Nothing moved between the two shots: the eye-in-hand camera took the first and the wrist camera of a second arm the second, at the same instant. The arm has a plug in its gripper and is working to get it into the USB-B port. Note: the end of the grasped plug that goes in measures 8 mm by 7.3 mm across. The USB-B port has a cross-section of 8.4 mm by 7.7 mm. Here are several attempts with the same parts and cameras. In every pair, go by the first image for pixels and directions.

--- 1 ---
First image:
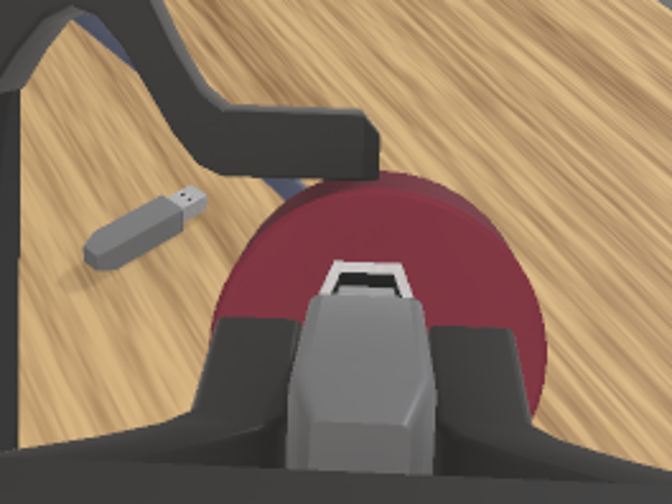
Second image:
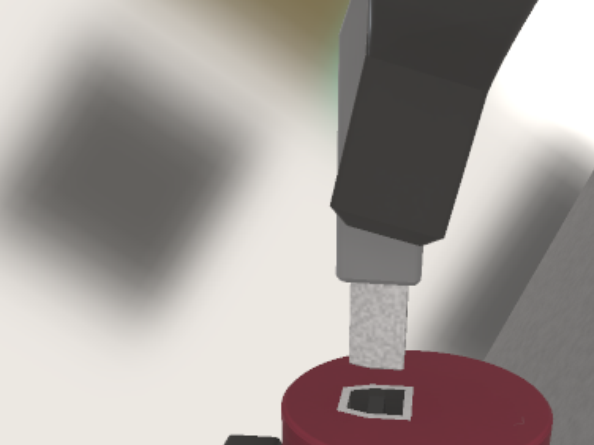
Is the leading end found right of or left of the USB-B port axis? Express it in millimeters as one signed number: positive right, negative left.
0.0
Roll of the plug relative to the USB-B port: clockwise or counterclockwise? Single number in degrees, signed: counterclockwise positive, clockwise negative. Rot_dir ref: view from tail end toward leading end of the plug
0.0
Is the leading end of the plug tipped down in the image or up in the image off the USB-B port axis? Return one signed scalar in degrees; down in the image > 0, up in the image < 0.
0.0
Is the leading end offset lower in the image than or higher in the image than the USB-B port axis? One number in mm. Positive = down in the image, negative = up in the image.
0.0
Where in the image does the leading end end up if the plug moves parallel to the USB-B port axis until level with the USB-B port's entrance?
x=365, y=306
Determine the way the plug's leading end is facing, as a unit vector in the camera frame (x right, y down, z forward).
[0.02, -0.14, 0.99]

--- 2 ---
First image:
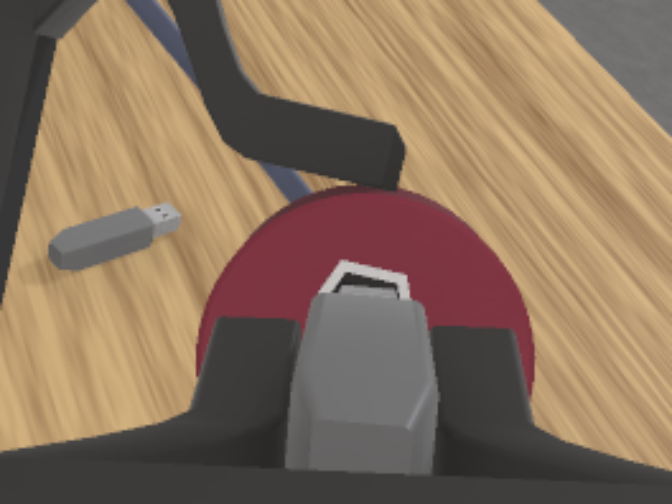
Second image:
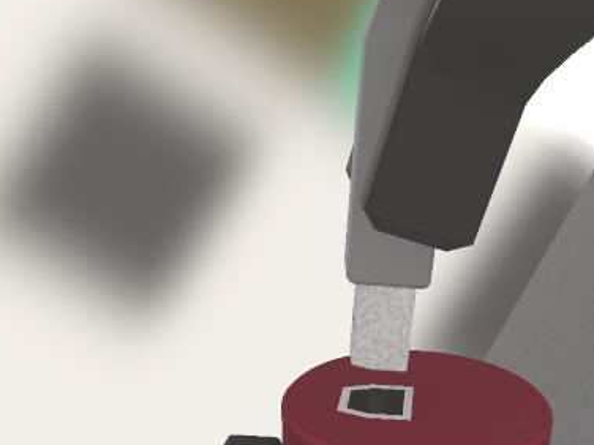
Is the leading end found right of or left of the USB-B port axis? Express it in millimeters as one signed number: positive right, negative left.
0.1
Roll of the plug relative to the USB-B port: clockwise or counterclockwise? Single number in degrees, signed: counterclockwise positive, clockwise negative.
8.1
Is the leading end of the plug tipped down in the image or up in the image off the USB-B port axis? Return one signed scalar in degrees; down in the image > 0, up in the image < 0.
-3.5
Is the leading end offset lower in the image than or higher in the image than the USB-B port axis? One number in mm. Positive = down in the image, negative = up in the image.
-0.1
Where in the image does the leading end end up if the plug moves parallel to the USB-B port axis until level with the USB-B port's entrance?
x=365, y=310
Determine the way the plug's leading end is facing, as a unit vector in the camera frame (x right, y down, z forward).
[0.02, -0.14, 0.99]
